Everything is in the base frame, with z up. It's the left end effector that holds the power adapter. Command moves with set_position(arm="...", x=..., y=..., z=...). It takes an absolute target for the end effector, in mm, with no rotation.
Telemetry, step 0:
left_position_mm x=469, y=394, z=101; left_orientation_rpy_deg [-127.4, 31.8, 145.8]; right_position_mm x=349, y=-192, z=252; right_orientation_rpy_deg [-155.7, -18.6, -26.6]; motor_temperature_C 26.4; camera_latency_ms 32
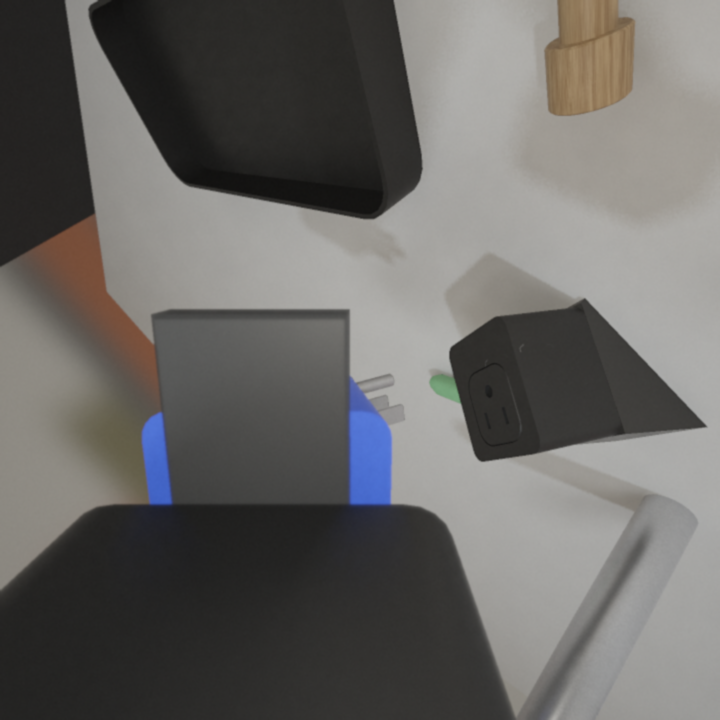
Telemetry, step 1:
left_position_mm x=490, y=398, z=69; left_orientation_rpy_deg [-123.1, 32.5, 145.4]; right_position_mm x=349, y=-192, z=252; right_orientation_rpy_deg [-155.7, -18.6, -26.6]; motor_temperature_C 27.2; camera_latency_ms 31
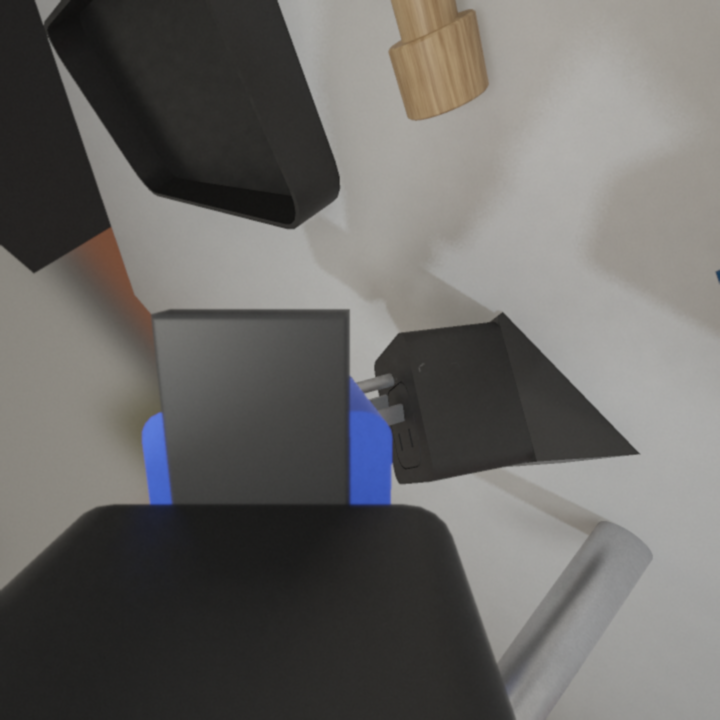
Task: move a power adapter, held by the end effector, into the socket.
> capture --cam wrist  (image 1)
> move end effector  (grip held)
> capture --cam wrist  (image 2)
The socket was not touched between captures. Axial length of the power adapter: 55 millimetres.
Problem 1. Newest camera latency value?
31 ms

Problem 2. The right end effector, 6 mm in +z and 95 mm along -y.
set_position(arm="right", x=349, y=-287, z=258)
